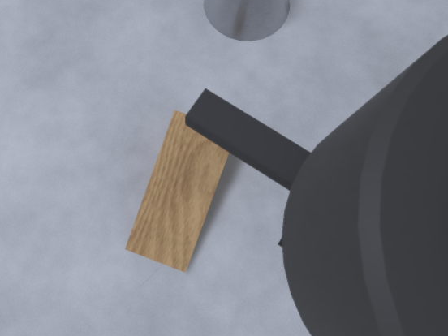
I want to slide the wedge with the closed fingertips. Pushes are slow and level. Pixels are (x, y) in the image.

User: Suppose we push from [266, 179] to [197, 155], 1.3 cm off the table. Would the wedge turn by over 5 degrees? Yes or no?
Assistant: Yes
